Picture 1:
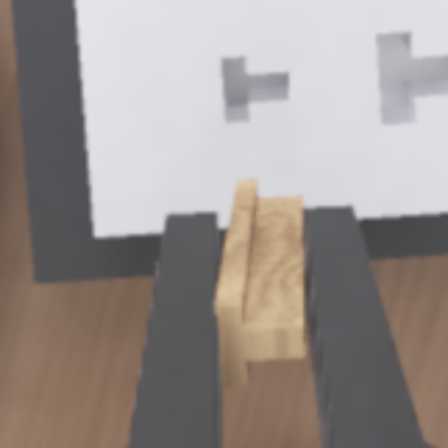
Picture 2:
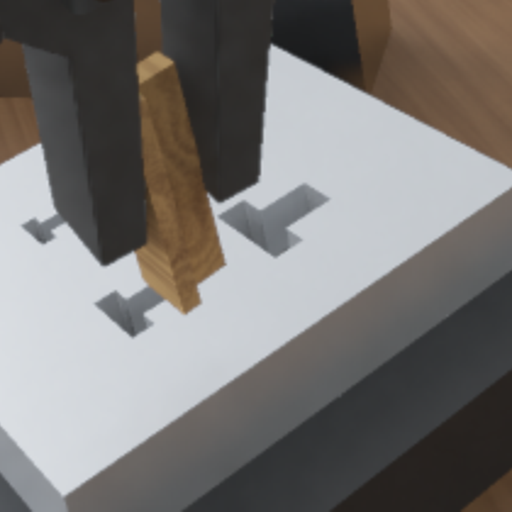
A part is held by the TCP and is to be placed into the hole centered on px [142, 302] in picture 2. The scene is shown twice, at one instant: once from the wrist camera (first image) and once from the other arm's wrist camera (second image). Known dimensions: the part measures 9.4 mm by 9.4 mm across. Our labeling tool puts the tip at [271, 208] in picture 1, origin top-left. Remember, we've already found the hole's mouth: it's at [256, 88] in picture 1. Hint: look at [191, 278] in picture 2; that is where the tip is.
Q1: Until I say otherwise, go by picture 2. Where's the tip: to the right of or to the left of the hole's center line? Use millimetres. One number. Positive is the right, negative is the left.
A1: 7.4
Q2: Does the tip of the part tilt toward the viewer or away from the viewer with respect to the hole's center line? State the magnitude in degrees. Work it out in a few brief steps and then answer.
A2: Tip at [191, 278]
30 mm back along its center line: [142, 100]
If it were straight, that would be at [147, 89]
The difference has a component of 9.0 px toward the viewer
At about 4.33 px/mm, that's 9.0 / 4.33 = 2.1 mm
Its rear end leans asin(2.1 / 30) = 4° that way, so its tip points away from the viewer
Final answer: Away, 4°
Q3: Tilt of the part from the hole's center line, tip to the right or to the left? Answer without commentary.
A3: Right
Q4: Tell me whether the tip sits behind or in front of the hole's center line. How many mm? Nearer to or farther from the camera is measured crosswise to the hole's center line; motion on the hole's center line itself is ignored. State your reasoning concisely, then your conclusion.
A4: Picture 2: tip at [191, 278], hole at [142, 302]
Picture 1: tip at [271, 208], hole at [256, 88]
Let g be the gap along the axis, d the offset away from picture 2's camera, and s the offset to the right in picture 2
s ≈ 7.4 mm
In picture 2 it looks 1.3 mm out along the axis: 0.77 g + 0.64 d - 0.01 s = 1.3
In picture 1 it looks 17.1 mm out along the axis: 0.26 g - 0.88 d + 0.39 s = 17.1
Solving: g = 12.2 mm, d = -12.5 mm
Final answer: In front, 12.5 mm
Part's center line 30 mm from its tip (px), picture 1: [262, 325]
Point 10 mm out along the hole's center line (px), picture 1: [256, 106]
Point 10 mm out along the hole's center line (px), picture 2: [128, 247]
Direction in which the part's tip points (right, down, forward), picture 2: [0.20, 0.85, 0.49]
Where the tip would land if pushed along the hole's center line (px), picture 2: [207, 347]
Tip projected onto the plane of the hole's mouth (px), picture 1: [269, 178]
